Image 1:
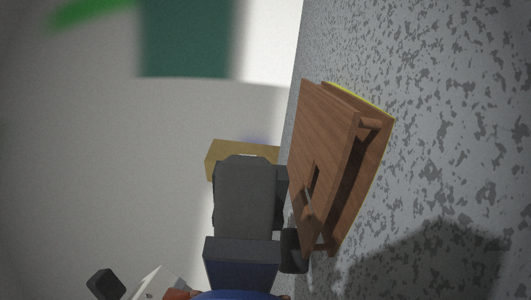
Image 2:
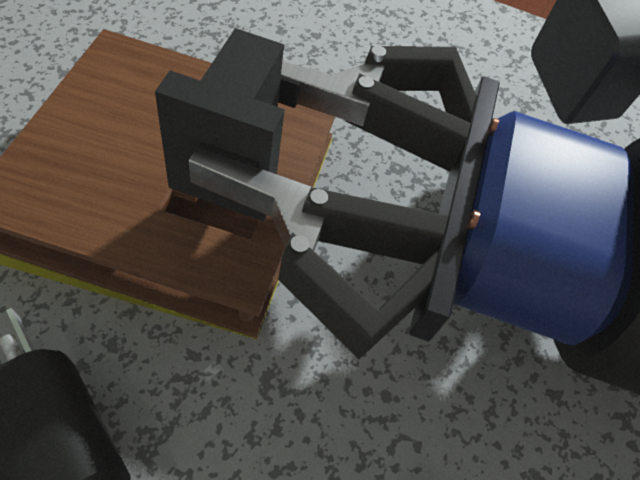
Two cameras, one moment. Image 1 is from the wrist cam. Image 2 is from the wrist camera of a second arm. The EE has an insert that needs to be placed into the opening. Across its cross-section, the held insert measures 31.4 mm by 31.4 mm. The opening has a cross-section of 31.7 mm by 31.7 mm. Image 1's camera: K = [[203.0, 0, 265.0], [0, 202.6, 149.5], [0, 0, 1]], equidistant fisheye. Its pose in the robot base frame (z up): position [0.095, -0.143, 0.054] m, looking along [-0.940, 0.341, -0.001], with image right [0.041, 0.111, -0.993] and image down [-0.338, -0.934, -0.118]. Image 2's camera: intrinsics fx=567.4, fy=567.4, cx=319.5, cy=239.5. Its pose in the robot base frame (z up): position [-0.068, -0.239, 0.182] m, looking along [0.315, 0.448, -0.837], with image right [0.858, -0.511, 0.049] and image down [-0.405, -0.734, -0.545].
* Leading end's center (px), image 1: (283, 193)
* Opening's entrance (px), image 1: (309, 186)
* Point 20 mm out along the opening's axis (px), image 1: (278, 184)
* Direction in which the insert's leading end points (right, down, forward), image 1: [0.99, 0.08, 0.08]
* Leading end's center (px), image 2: (235, 167)
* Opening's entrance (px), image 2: (223, 187)
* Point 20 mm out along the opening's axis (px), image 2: (223, 150)
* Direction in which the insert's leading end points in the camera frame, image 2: [-0.14, 0.52, 0.84]
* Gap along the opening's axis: 16.8 mm
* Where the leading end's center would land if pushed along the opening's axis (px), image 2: (235, 198)
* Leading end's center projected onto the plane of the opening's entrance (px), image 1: (310, 194)
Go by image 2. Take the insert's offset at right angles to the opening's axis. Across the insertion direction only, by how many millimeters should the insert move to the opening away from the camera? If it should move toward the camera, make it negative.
+4.4 mm
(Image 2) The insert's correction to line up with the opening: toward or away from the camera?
Away
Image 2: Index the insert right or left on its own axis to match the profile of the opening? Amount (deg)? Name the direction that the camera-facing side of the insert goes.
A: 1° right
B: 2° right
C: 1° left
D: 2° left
B
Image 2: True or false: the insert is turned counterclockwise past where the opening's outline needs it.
False
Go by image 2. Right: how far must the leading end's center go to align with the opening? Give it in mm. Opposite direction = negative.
-4.1
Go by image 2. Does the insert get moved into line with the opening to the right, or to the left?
left
